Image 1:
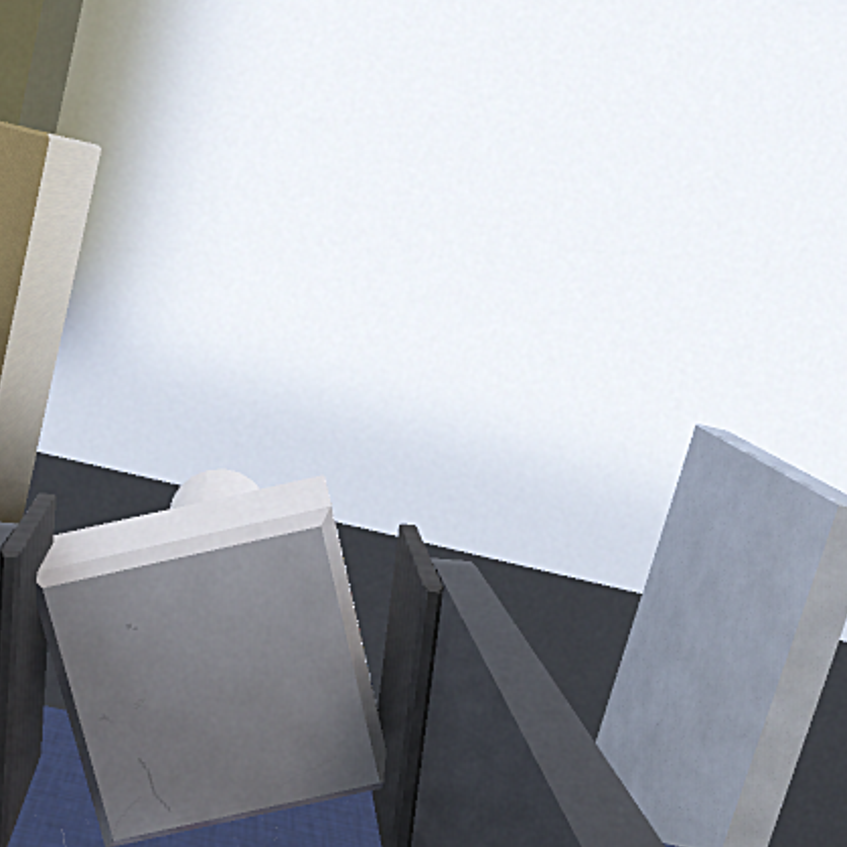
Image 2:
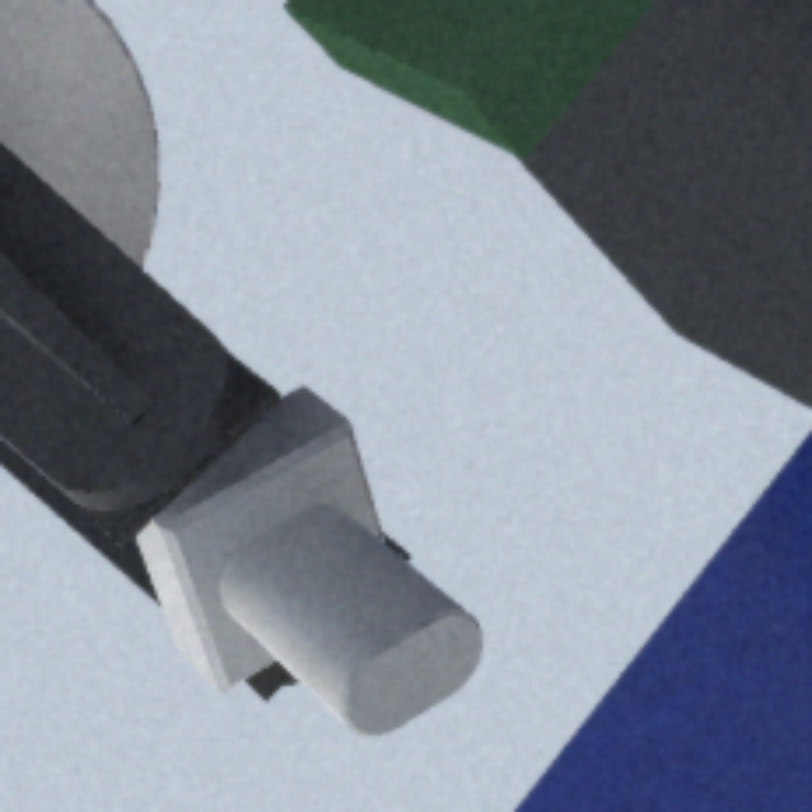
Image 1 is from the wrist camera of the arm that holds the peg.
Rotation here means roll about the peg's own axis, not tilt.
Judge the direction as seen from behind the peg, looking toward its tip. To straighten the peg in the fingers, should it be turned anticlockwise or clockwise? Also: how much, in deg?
Clockwise, 18°
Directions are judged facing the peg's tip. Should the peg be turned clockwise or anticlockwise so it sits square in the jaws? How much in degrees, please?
Anticlockwise, 18°
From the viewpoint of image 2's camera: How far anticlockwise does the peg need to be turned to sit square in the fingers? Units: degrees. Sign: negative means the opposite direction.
+18
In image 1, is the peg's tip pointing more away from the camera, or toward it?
Away
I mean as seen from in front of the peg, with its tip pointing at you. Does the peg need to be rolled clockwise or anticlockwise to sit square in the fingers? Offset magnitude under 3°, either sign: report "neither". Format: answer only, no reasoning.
Anticlockwise
